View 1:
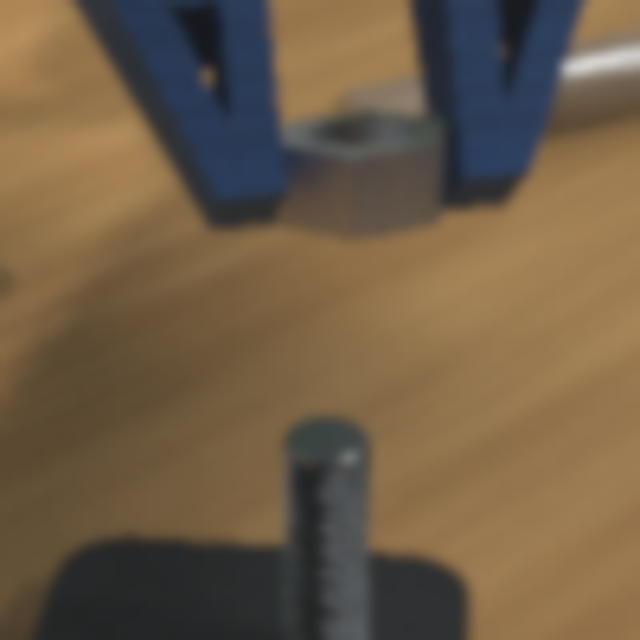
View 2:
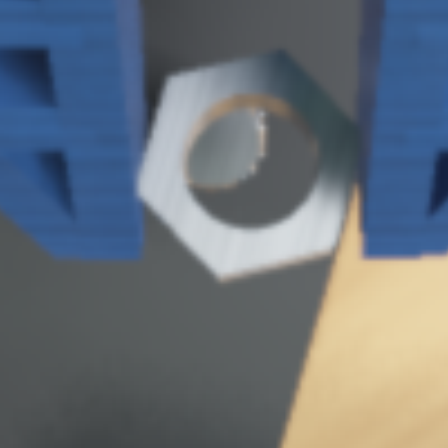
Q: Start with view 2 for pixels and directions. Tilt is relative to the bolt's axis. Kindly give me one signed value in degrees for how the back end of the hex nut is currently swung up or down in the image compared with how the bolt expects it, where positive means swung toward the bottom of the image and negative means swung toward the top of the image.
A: -10°
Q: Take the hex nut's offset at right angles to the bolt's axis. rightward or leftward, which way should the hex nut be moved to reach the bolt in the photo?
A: leftward
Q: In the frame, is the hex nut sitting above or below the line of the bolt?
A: Below
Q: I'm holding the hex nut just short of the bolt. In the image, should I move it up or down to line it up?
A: up
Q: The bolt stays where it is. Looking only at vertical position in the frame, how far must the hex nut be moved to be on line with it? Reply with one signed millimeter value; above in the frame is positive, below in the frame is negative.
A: +0.8 mm
